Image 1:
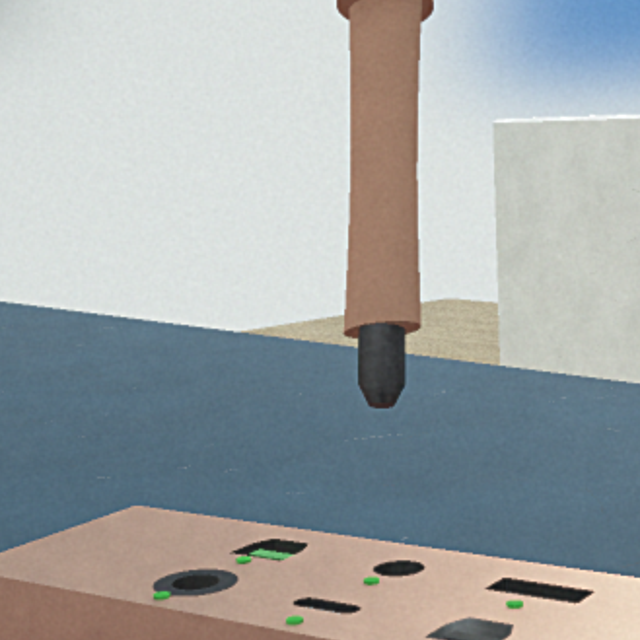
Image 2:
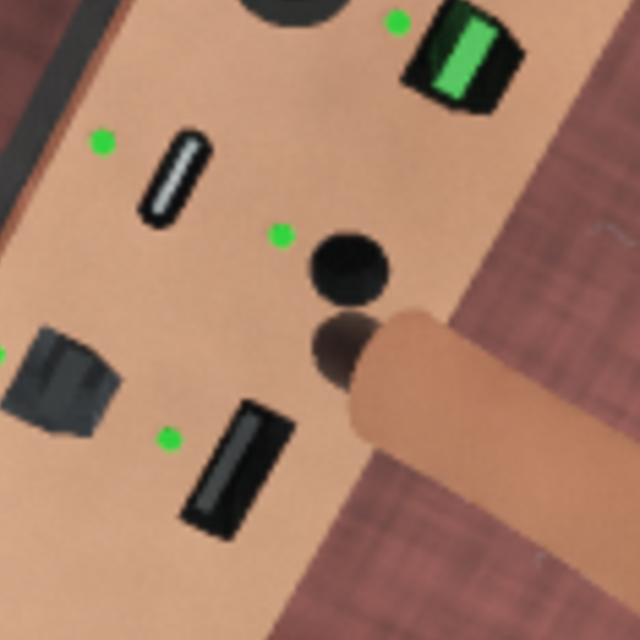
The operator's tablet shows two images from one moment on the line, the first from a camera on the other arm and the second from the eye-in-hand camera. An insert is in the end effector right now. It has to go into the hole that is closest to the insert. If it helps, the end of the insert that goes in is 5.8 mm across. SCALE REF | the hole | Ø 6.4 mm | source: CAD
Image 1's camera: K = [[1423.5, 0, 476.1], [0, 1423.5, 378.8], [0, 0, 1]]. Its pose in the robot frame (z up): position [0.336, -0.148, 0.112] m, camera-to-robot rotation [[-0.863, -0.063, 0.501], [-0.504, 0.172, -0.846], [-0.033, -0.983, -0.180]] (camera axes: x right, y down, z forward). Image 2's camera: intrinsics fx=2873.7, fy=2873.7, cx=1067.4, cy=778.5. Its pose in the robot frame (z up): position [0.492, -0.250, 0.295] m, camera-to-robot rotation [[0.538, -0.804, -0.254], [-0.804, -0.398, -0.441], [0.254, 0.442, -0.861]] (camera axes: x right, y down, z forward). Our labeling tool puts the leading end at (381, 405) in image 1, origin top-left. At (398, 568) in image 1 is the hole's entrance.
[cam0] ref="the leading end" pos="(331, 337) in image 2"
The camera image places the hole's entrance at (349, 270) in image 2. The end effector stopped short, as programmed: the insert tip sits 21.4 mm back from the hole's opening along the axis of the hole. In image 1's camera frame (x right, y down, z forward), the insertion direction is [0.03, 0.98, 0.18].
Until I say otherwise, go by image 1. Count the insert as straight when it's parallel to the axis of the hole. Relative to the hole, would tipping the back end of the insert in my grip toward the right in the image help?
No
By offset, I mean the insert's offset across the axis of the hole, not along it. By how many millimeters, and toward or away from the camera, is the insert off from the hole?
2.0 mm toward the camera.
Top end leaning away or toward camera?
away
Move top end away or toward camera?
toward
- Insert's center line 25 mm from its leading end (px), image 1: (383, 213)
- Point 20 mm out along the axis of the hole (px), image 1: (392, 412)
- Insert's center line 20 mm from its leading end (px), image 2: (464, 419)
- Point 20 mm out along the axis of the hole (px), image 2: (359, 345)
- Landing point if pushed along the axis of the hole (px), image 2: (323, 257)
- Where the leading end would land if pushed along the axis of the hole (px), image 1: (389, 573)
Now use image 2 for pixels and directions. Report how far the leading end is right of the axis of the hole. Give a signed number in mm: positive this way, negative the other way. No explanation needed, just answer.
-2.0
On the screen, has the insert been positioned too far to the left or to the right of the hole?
It has been positioned too far to the left.
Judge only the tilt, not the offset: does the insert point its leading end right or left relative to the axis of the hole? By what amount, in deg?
25° left
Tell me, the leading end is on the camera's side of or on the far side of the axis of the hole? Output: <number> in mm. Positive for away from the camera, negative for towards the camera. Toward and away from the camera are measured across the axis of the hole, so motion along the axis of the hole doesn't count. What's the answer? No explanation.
-1.2
